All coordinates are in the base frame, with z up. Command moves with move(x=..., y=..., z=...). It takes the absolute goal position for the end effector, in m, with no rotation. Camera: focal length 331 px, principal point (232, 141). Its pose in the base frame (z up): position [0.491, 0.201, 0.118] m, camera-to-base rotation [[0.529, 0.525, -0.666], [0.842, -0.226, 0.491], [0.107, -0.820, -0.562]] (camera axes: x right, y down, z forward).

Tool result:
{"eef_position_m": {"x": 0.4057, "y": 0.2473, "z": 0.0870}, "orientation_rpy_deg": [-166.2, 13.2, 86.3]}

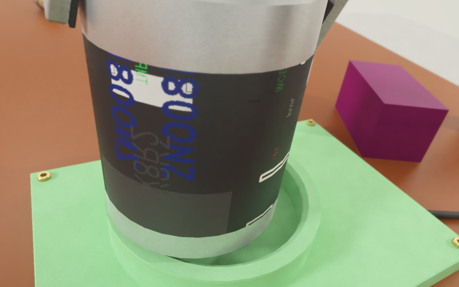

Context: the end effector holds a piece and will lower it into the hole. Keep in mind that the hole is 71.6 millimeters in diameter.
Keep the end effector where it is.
move(x=0.4057, y=0.2473, z=0.0870)
